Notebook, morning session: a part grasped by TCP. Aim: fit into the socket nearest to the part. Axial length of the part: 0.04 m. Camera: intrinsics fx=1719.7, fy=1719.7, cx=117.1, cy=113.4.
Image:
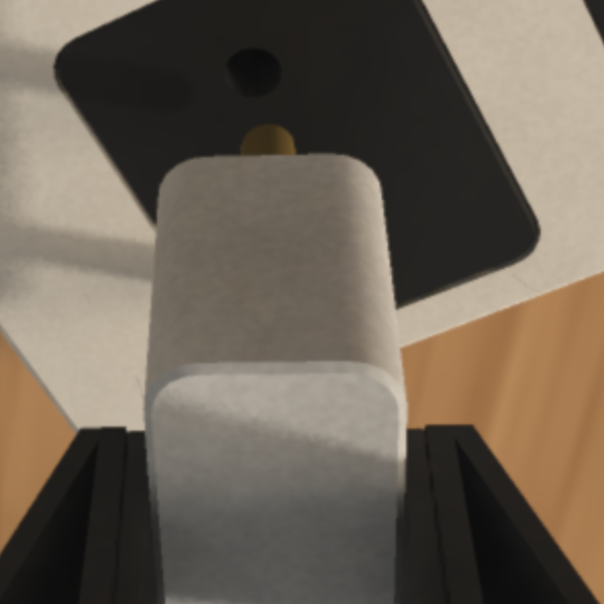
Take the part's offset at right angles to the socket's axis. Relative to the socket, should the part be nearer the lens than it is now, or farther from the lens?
Nearer
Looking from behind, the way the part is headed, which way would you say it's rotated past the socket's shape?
Clockwise.
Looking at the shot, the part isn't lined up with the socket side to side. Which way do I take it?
Right
